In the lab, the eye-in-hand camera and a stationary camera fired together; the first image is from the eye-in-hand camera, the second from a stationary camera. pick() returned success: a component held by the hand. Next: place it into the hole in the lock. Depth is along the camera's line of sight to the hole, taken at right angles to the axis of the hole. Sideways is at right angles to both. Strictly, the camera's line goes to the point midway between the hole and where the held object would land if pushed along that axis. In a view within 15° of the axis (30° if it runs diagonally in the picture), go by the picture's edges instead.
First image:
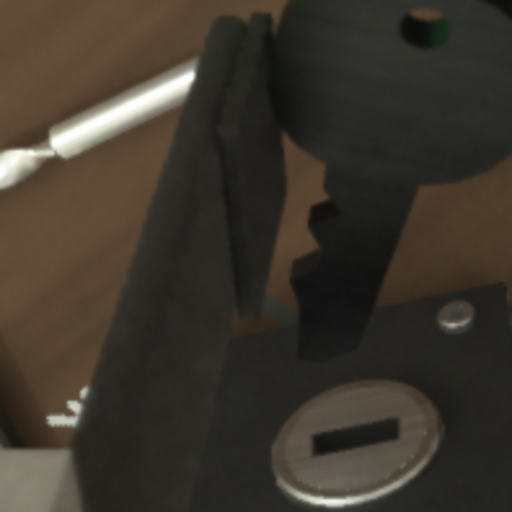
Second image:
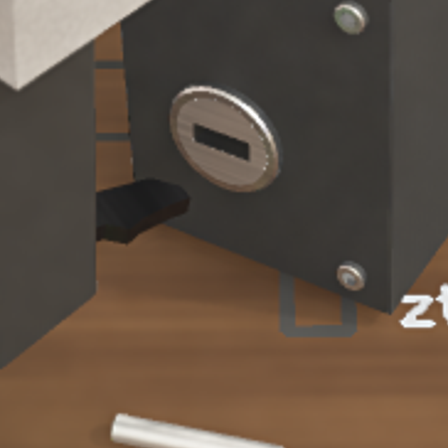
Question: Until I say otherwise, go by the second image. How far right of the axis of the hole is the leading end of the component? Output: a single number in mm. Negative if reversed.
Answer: 1.4
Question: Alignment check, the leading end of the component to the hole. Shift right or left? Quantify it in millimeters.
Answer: left, 1.4 mm
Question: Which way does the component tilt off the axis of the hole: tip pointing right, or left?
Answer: right
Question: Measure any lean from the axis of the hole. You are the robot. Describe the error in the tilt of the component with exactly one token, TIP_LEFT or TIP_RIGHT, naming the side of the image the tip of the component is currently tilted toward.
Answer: TIP_RIGHT
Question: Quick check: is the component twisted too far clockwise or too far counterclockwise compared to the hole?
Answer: clockwise
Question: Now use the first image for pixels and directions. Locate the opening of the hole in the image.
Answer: x=355, y=437
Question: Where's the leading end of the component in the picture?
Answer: x=309, y=350
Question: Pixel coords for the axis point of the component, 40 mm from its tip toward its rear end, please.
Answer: x=416, y=42
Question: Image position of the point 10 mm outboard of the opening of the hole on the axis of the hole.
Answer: x=330, y=361
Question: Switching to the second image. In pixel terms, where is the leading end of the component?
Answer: x=184, y=199
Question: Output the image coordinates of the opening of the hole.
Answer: x=221, y=142
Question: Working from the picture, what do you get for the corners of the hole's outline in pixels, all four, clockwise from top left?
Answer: x=192, y=122, x=249, y=143, x=250, y=161, x=194, y=140
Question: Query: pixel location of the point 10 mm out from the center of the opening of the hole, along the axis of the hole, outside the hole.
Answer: x=181, y=186
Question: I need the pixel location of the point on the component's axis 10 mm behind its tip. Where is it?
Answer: x=117, y=216
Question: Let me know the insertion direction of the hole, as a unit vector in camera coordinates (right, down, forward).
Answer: [0.53, -0.49, 0.69]
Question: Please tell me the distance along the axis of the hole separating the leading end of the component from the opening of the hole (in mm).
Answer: 11.8 mm
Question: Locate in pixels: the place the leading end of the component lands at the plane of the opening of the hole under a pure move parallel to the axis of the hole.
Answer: x=231, y=146
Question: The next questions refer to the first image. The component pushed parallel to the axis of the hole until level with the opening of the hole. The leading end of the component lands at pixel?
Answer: x=339, y=439
